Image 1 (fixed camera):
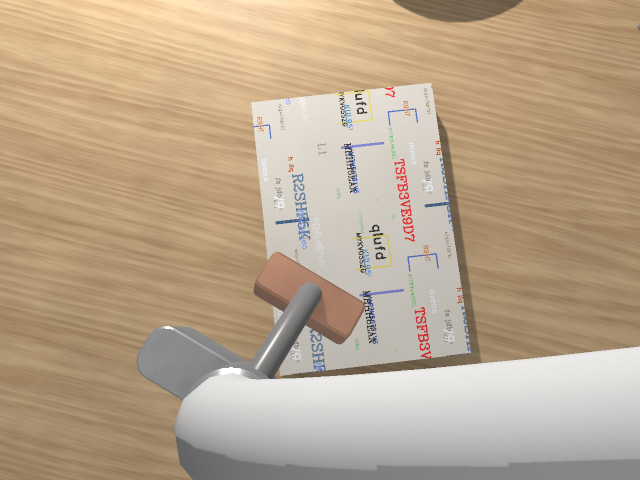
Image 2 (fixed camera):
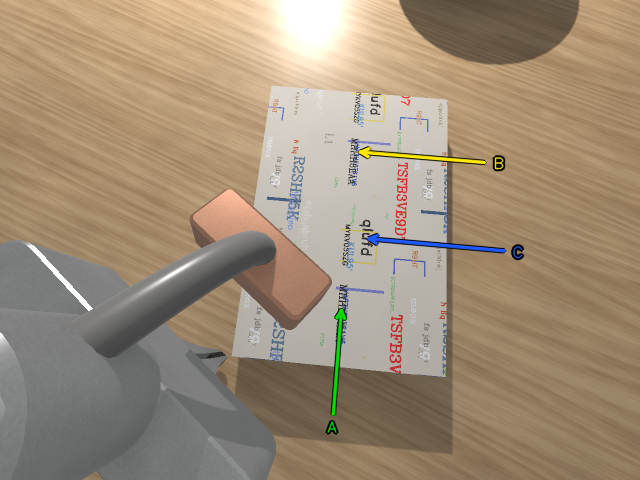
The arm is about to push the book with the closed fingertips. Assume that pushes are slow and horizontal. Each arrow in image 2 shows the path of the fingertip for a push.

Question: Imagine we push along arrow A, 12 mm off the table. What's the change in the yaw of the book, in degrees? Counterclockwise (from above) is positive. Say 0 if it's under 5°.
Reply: 0

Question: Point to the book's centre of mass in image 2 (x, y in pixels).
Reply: [348, 220]
